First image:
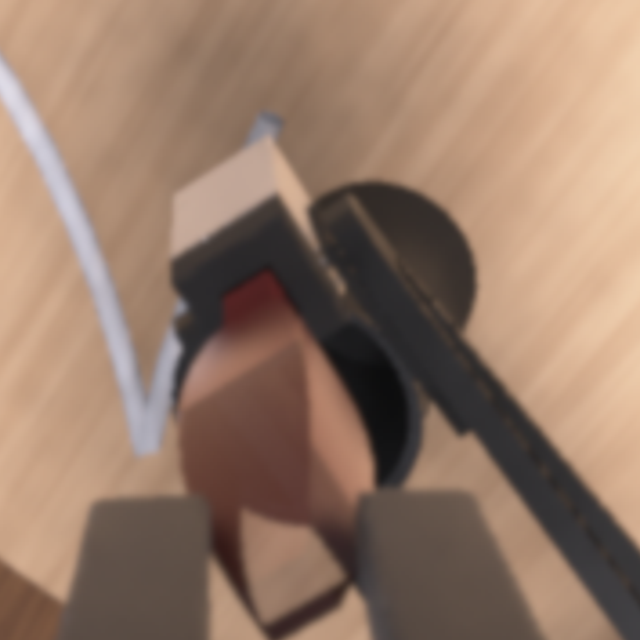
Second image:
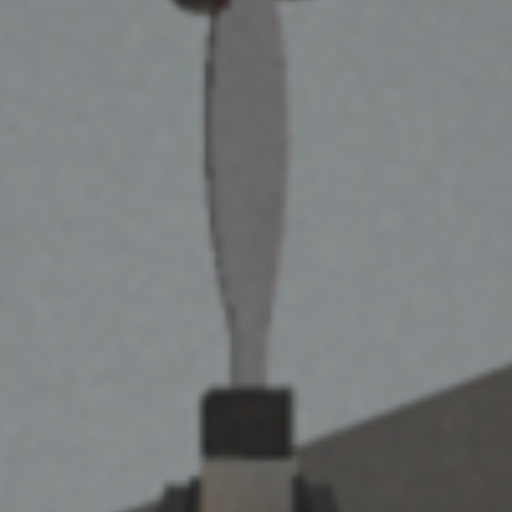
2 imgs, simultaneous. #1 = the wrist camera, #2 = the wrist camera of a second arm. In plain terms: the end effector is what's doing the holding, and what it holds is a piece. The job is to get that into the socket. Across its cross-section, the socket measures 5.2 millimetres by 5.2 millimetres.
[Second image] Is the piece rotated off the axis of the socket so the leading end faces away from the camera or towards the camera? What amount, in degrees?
0.0°

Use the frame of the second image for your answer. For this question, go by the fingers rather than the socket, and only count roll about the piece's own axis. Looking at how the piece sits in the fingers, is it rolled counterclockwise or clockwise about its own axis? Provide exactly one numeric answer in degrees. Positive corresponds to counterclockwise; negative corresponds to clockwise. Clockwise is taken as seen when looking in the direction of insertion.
31.3

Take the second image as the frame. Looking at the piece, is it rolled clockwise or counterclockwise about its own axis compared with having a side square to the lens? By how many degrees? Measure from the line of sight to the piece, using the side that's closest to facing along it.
Can't tell exactly from this view: somewhere between 28.0° clockwise and 38.0° counterclockwise. A closer look or another angle would help.

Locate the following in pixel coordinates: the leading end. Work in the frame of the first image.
(260, 305)

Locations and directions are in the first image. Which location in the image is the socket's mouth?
(260, 303)

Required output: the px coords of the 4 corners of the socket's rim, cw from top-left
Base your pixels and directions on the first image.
(219, 294), (269, 263), (301, 312), (251, 343)

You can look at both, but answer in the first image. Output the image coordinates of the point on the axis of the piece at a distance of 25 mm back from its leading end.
(269, 400)

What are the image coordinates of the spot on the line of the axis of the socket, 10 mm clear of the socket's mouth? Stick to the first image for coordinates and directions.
(263, 337)

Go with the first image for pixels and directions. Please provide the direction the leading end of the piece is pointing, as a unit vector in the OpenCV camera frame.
[0.00, -0.39, 0.92]

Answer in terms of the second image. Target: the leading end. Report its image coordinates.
(249, 387)

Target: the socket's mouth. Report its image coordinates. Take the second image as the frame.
(249, 390)

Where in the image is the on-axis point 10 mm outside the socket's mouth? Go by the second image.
(249, 312)

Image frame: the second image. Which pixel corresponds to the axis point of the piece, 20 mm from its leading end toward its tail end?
(248, 231)

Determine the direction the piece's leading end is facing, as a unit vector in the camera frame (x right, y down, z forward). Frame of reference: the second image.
[0.00, 1.00, 0.08]

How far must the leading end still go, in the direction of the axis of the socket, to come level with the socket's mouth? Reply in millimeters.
0 mm

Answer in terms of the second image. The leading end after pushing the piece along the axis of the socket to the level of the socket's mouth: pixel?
(249, 390)

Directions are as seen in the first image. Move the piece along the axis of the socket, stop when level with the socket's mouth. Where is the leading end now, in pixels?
(260, 303)
